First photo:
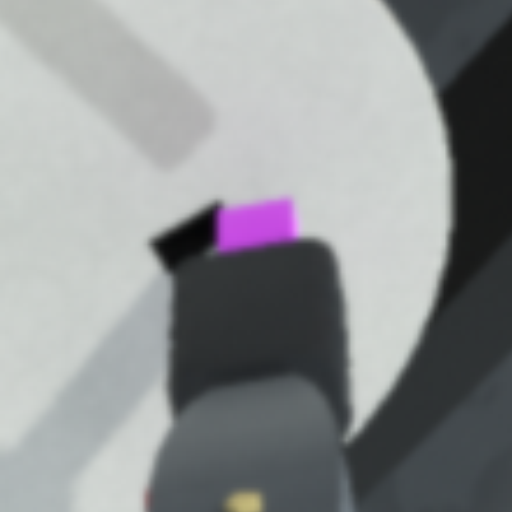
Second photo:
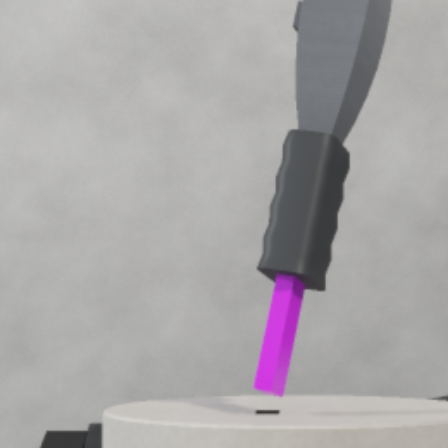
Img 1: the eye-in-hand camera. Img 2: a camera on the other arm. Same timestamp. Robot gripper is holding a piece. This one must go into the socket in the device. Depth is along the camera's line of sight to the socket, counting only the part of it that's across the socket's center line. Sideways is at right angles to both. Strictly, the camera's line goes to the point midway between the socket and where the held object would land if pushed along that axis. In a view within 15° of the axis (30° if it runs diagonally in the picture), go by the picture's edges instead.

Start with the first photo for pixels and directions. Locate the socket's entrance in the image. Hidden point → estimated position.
(193, 237)
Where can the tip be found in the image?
(258, 218)
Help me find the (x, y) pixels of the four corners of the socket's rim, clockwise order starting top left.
(146, 241), (219, 198), (239, 232), (167, 275)
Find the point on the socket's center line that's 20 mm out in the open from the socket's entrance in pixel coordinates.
(279, 408)
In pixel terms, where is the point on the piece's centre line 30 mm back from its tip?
(260, 438)
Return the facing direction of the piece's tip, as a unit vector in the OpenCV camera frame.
[-0.01, -0.21, 0.98]
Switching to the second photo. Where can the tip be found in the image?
(268, 392)
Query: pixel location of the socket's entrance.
(267, 412)
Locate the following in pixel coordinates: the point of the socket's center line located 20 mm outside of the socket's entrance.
(268, 221)
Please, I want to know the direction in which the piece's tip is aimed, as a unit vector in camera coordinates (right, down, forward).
[-0.20, 0.94, -0.29]
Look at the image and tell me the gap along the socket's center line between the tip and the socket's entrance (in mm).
2.2 mm
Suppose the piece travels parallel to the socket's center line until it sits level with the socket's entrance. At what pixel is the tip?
(268, 415)
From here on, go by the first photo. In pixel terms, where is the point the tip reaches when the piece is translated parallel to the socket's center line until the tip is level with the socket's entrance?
(249, 201)
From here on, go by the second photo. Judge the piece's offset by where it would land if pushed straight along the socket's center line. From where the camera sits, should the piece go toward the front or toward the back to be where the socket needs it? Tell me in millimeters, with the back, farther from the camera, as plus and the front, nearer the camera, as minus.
+3.7 mm
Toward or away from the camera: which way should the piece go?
Away from the camera
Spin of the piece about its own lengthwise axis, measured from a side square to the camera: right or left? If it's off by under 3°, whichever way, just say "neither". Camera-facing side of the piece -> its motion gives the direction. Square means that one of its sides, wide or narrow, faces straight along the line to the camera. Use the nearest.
Left
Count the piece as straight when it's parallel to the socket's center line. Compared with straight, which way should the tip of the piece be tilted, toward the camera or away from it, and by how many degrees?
Away from the camera, 9.1°
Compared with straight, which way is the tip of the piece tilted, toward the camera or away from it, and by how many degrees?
Toward the camera, 9.1°
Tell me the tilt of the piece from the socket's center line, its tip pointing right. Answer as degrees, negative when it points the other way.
-11.6
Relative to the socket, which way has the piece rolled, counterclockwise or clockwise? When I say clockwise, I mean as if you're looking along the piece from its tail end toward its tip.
Clockwise
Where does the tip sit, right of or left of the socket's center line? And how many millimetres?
Right, 0.1 mm
